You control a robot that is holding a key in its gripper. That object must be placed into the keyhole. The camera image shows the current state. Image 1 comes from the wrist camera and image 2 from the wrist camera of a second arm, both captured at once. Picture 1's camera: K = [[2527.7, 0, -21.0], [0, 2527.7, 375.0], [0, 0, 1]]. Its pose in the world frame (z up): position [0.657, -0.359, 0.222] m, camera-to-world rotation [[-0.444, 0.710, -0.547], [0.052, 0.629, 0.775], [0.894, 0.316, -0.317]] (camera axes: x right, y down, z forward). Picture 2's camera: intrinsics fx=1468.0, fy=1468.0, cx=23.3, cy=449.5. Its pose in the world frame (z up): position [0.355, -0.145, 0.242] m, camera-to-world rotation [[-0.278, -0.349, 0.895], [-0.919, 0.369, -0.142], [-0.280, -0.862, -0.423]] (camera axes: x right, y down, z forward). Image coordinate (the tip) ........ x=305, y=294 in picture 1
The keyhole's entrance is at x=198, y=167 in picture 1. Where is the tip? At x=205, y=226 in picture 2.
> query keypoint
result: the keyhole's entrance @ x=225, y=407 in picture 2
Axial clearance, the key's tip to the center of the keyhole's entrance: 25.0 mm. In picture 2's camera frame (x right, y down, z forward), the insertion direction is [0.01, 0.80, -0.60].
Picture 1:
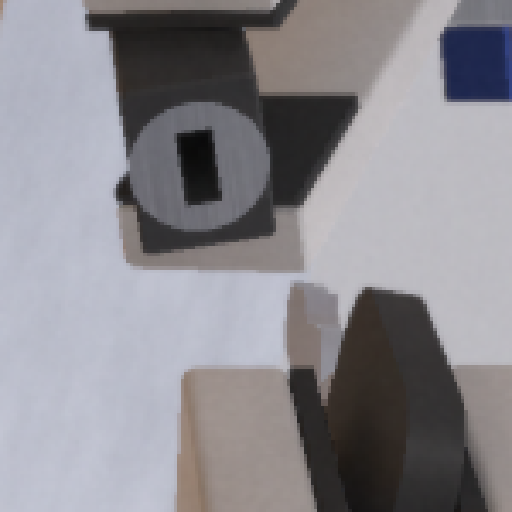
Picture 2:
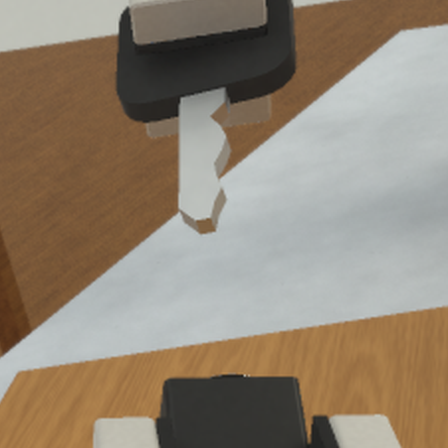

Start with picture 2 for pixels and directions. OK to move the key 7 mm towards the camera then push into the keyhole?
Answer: Not yet. That move goes the wrong way. Tilt the key's tail end 5° left, pivoting on its tip. Roll it 20° counterclockwise, as seen from its tail end. Move the key 7 mm away from the camera. Then slide it straight in.
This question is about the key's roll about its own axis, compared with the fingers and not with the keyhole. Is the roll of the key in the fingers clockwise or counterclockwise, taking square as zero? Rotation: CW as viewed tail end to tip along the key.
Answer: Clockwise
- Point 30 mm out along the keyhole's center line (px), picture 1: x=229, y=326
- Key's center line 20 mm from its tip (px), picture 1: x=335, y=400
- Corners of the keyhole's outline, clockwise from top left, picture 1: x=175, y=133, x=212, y=127, x=222, y=200, x=185, y=206
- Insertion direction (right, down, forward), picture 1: [0.00, -0.49, 0.87]
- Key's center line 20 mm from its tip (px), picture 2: x=205, y=124
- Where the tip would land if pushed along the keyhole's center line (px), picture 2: x=224, y=373
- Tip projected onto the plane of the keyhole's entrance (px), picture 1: x=273, y=164
